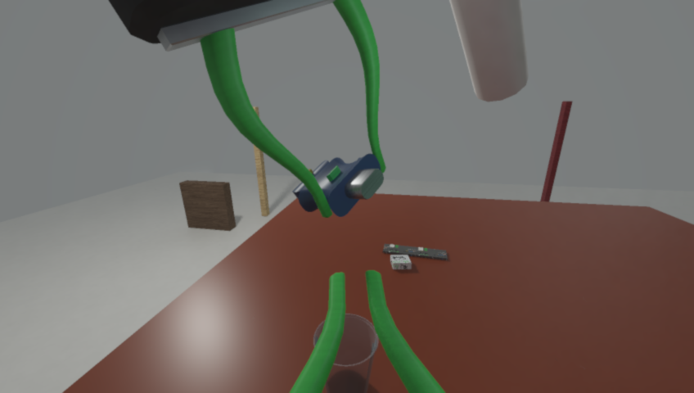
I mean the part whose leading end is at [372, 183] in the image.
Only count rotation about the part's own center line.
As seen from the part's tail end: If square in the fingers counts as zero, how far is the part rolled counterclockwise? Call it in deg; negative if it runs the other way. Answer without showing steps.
-8

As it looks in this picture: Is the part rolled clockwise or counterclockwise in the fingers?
Counterclockwise

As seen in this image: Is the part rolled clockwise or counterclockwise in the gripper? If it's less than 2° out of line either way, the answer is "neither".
Counterclockwise
